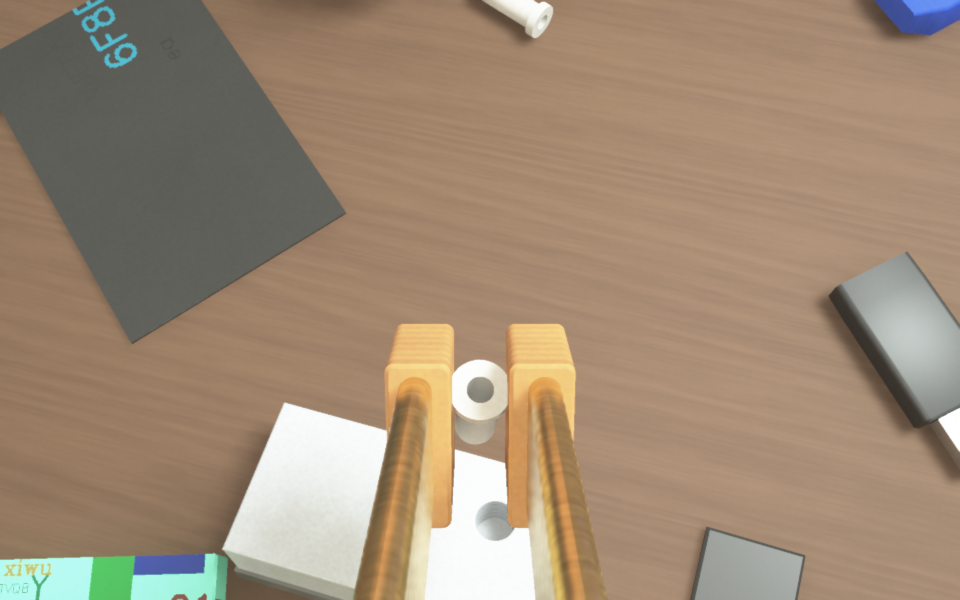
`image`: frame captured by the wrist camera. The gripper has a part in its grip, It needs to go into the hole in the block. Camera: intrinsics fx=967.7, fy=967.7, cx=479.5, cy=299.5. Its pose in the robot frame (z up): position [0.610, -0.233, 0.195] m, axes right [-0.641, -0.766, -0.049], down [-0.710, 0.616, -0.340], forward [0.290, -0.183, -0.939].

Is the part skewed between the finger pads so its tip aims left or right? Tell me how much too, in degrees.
2 degrees left

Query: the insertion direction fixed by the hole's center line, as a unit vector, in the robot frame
[-0.10, 0.15, -0.98]

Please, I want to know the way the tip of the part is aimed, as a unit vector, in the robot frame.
[0.03, 0.10, -0.99]

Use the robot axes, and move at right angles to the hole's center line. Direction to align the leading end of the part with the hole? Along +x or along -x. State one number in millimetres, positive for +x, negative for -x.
-4.4

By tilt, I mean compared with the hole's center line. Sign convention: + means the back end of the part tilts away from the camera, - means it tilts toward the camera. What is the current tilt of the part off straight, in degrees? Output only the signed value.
-7

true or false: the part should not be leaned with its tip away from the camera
true

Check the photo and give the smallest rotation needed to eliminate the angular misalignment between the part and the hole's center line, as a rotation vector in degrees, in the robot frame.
[3, 7, 1]

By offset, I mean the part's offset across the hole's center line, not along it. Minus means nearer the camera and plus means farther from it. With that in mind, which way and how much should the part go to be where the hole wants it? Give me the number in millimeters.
-2.7 mm

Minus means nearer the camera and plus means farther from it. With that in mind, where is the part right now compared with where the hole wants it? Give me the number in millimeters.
+2.7 mm

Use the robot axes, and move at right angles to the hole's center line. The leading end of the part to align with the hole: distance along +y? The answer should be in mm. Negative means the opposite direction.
-0.9

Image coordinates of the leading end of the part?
(475, 424)

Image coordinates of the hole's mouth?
(495, 520)

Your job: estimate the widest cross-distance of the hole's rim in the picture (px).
41

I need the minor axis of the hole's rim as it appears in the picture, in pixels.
40

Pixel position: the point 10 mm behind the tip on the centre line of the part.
(477, 405)

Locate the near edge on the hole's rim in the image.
(495, 540)

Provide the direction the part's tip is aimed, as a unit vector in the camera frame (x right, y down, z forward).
[-0.04, 0.38, 0.92]

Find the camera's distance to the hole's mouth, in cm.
18.1 cm

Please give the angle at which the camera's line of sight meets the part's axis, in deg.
15

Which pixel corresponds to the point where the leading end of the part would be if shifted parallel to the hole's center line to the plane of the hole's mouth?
(476, 505)
